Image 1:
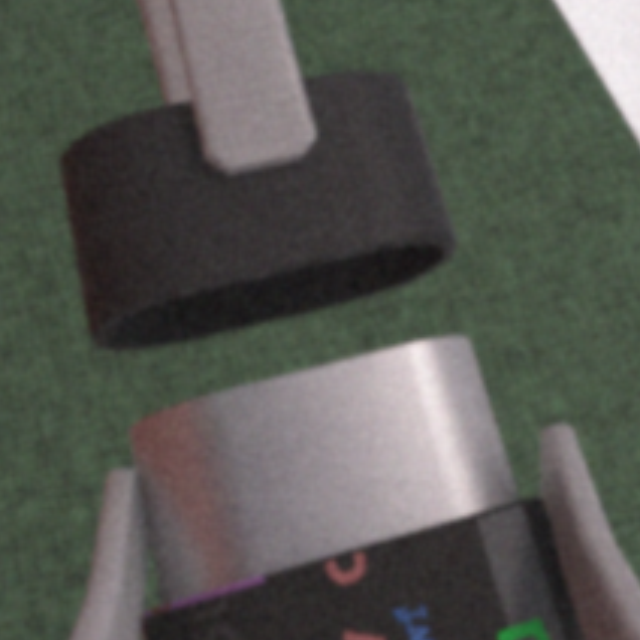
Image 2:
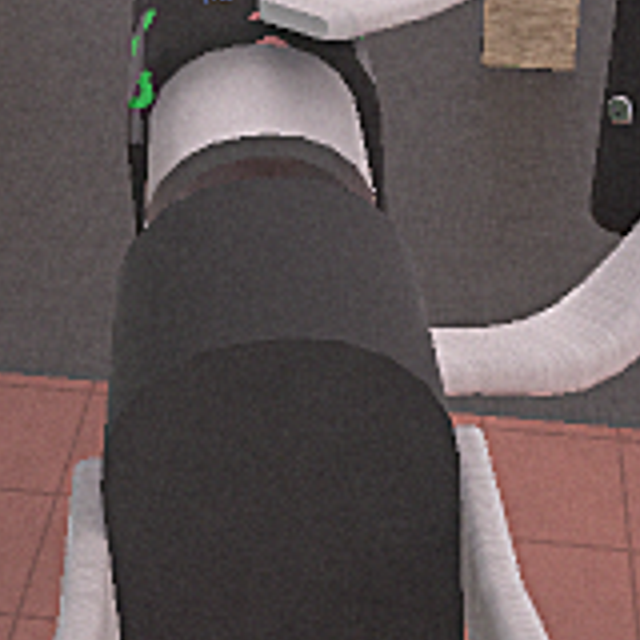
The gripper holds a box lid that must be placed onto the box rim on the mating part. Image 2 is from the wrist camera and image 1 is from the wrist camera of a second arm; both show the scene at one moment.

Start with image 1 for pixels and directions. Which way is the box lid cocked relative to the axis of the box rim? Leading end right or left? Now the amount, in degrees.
0°
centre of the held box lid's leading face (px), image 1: (279, 297)
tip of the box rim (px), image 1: (302, 386)
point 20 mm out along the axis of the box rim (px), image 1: (262, 231)
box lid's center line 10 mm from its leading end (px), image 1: (260, 222)
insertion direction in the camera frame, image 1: [0.26, 0.88, -0.40]
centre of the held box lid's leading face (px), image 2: (274, 389)
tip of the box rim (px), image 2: (268, 315)
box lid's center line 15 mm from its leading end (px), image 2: (283, 507)
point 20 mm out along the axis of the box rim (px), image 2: (279, 455)
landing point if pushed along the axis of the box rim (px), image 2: (268, 315)
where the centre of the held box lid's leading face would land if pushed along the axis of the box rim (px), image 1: (302, 386)
